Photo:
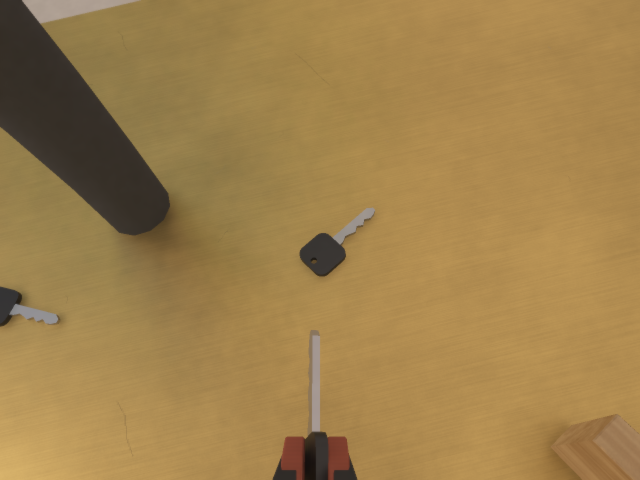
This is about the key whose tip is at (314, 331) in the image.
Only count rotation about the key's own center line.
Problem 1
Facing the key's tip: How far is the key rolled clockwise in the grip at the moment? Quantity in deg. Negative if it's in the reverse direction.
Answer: -12
